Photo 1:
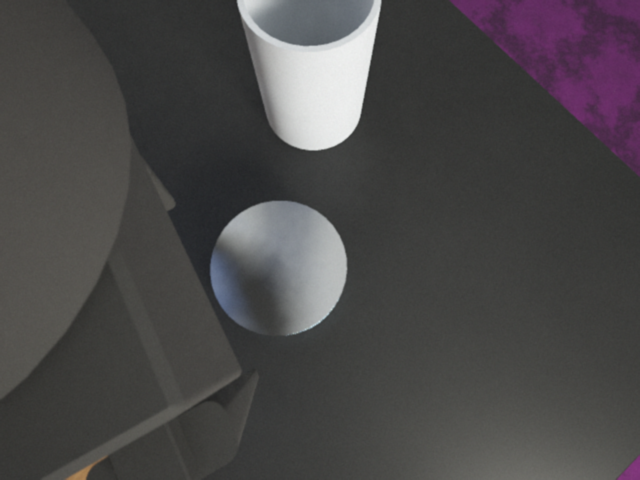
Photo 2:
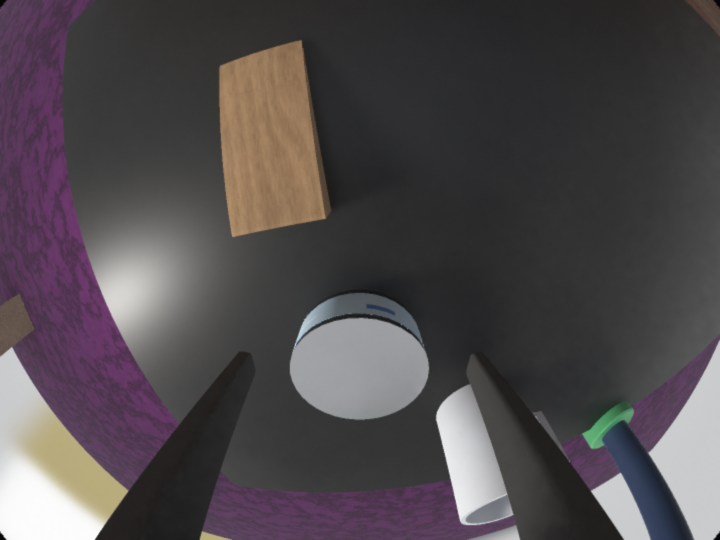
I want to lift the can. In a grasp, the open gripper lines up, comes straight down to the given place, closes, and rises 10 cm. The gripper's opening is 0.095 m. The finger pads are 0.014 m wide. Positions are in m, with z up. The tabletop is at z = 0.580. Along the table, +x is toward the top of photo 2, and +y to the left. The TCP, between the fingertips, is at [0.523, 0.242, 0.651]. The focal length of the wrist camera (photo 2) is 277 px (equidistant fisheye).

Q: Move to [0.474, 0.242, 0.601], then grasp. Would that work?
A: Yes

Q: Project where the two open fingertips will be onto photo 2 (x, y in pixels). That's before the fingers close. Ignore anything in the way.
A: [290, 371] and [430, 372]

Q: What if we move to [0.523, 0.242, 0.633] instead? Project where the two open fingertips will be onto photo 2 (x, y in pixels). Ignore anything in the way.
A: [264, 339] and [457, 340]

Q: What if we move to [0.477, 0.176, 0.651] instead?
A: [394, 430] and [545, 408]
